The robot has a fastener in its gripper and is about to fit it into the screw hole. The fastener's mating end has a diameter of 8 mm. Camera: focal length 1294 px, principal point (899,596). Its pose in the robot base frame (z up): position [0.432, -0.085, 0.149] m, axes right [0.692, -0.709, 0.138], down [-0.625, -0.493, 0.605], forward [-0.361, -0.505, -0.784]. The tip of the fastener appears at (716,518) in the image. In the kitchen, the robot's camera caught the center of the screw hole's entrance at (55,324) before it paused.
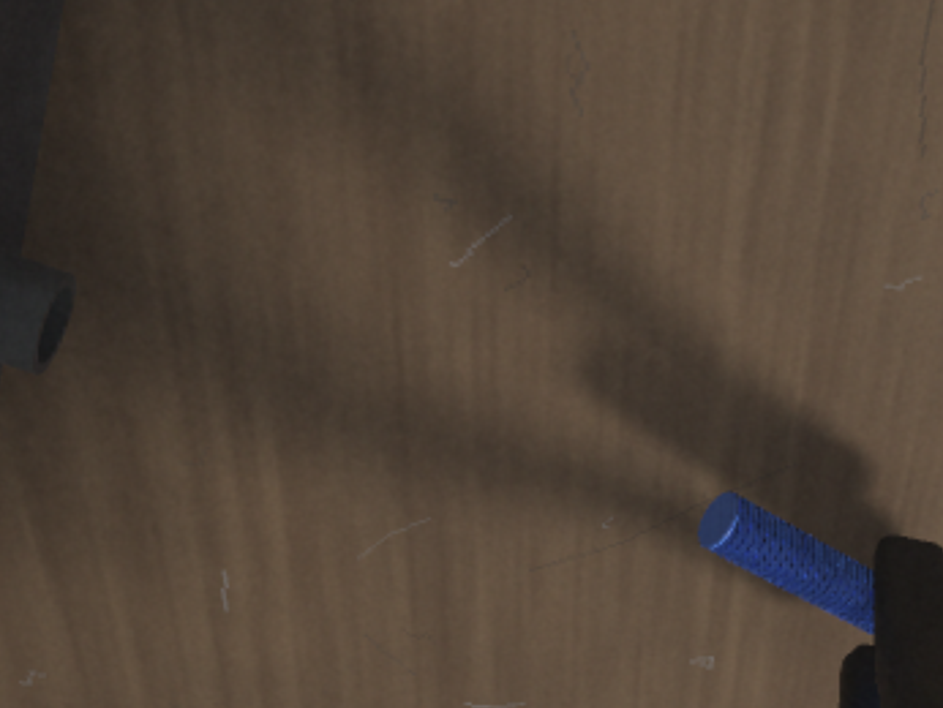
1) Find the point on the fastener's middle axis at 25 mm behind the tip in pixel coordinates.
(864,598)
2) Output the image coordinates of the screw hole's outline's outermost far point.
(64,327)
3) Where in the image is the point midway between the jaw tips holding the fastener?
(891,607)
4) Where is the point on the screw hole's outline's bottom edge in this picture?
(41,363)
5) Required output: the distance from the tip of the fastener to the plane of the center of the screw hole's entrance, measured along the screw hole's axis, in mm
71 mm
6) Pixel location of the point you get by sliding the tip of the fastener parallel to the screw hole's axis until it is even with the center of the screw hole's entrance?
(66,287)
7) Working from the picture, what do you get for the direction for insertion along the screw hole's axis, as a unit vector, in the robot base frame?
[-0.27, 0.96, 0.00]
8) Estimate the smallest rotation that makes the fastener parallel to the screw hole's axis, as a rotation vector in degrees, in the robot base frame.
[-8, -2, 14]
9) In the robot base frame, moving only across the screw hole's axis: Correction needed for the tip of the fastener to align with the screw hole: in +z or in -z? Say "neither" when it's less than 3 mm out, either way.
neither
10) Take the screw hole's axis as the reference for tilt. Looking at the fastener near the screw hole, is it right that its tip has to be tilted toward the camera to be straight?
No
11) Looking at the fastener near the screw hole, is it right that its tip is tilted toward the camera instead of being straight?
Yes
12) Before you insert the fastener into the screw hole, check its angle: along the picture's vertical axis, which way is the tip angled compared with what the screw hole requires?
Up
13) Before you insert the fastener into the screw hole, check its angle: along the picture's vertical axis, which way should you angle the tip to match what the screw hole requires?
Down
